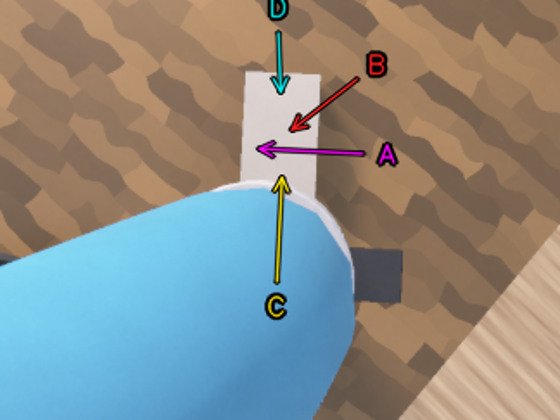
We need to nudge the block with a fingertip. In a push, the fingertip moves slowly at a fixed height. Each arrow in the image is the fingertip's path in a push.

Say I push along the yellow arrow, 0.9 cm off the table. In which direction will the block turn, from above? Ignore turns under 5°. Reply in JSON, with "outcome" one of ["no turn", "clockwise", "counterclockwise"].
{"outcome": "no turn"}

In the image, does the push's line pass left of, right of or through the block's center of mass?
Through it

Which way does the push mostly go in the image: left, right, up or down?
up
